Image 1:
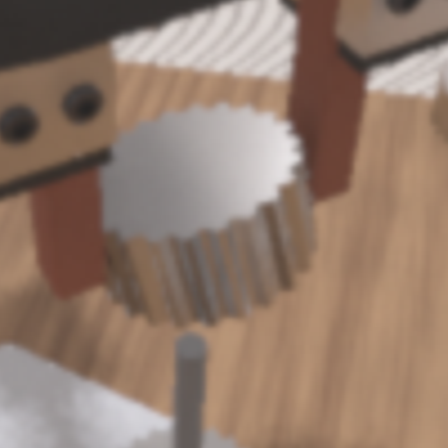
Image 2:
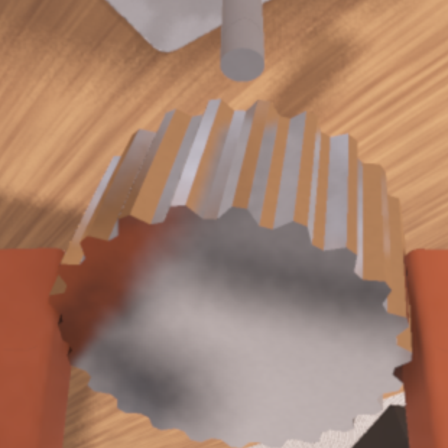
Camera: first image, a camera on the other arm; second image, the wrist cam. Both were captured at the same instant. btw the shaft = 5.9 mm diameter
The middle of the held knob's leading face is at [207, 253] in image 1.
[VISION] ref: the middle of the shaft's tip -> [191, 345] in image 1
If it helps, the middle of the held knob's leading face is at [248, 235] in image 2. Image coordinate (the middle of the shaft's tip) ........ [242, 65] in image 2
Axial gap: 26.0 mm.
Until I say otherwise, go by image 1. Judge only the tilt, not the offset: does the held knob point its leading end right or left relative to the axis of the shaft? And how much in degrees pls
Right, 13.7 degrees
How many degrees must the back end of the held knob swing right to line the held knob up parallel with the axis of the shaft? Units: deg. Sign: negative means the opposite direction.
13.7
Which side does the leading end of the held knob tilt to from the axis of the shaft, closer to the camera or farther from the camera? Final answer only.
Closer
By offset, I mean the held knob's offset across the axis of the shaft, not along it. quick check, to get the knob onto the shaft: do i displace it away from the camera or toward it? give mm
away from the camera, 2.2 mm
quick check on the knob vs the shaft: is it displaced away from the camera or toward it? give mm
toward the camera, 2.2 mm
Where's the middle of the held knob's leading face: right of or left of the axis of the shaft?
Right
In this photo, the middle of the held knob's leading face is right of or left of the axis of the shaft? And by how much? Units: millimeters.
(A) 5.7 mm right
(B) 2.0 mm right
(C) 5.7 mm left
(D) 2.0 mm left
B
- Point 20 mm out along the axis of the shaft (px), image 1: [193, 268]
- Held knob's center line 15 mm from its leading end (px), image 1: [186, 176]
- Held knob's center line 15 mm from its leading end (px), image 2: [227, 339]
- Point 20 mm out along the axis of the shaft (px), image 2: [243, 177]
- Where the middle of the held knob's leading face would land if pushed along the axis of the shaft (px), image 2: [246, 81]
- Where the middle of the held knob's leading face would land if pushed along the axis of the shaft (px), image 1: [202, 355]
